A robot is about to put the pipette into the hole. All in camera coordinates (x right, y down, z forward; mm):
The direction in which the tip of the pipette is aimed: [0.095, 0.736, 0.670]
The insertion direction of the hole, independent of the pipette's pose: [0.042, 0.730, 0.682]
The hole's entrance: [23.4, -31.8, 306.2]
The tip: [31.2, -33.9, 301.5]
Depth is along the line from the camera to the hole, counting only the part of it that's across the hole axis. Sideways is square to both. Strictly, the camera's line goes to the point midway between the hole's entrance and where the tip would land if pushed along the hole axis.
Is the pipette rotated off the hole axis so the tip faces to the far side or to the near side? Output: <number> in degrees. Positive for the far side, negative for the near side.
0

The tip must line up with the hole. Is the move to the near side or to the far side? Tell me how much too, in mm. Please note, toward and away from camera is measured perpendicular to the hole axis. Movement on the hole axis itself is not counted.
1.4 mm to the far side

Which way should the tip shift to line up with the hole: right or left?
left

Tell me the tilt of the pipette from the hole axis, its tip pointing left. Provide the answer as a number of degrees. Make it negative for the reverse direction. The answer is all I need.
-3
